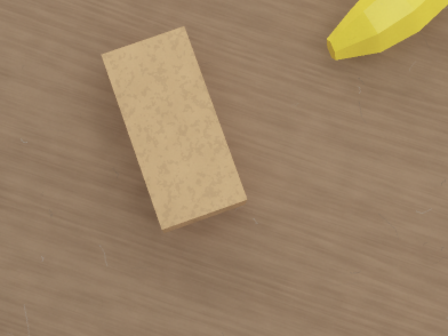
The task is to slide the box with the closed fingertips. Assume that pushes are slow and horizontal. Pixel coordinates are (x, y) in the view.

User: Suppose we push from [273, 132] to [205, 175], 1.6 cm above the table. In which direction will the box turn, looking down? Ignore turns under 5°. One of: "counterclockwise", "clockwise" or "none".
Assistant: clockwise
